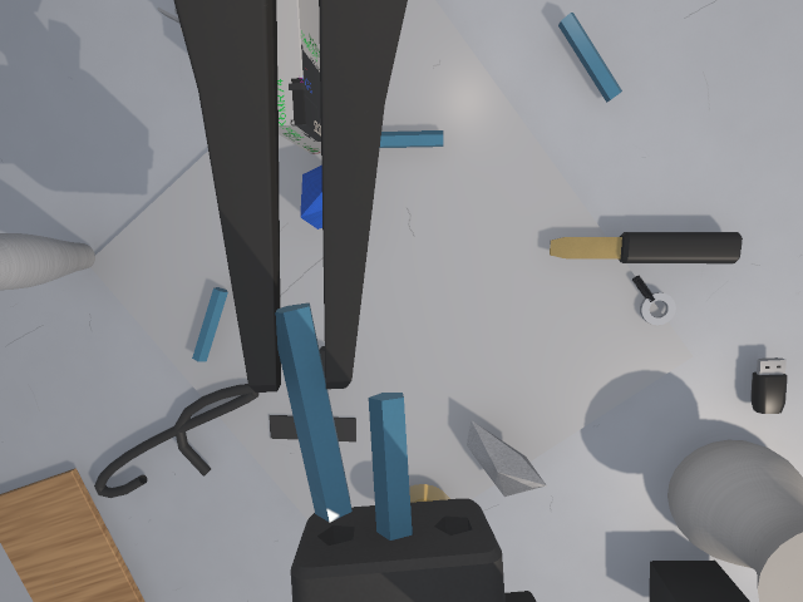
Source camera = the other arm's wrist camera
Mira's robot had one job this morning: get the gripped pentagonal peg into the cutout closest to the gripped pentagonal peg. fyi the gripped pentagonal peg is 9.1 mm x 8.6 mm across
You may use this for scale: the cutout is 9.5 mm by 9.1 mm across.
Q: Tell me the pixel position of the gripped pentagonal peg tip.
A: (335, 508)
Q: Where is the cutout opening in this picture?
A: (337, 534)
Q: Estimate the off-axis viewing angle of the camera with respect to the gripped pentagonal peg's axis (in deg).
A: 56
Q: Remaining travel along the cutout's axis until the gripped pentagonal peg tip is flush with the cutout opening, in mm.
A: 8 mm
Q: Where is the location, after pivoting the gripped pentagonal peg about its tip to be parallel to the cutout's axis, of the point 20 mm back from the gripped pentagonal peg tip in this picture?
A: (329, 425)
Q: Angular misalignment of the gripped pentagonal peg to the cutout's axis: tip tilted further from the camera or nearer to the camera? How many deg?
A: 9 deg further
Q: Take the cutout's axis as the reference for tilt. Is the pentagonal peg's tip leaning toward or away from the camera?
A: It's leaning away from the camera.
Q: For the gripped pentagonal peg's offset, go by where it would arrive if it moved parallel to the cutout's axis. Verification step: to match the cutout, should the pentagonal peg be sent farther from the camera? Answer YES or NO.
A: YES
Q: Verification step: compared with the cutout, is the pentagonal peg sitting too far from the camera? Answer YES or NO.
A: NO
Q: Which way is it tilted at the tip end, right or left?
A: right
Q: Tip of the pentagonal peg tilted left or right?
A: Right
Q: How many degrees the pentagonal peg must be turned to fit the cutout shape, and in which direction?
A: 7° clockwise
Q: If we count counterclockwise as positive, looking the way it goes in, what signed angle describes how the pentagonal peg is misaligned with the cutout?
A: 7°
